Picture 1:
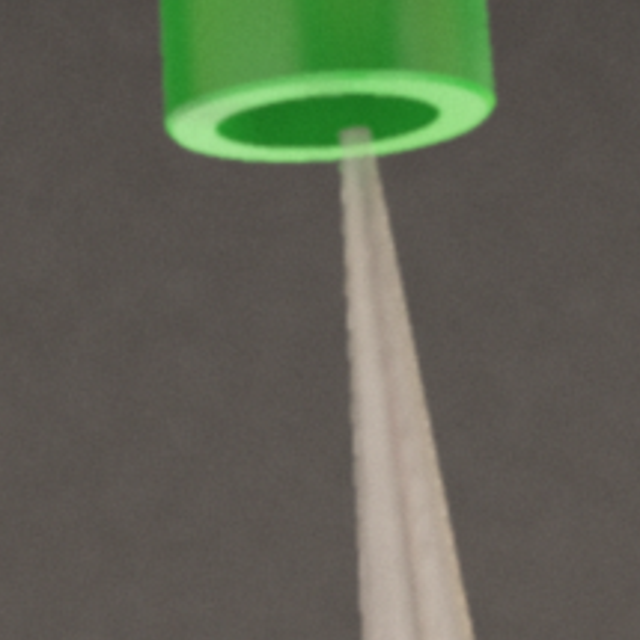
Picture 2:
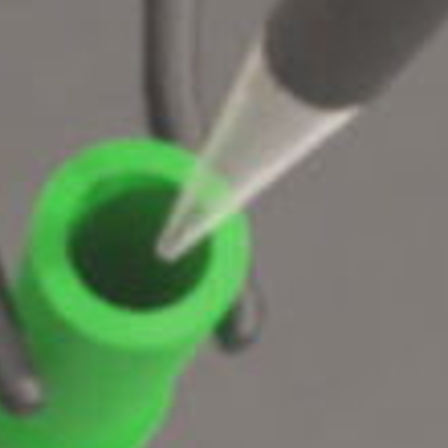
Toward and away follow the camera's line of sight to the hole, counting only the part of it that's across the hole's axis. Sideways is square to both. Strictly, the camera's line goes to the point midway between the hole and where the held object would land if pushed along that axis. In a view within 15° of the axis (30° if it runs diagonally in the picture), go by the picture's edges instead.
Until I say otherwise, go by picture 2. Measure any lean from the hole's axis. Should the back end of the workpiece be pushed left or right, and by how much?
Left, 3°
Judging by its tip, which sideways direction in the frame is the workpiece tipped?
Left
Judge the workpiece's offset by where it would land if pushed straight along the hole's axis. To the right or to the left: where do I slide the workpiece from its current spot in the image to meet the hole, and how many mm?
To the left, 3 mm
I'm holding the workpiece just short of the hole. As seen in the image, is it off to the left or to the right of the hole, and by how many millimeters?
To the right, 3 mm
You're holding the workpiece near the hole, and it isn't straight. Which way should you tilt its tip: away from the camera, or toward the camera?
away
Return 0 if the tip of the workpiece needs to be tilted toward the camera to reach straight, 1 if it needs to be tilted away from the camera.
1
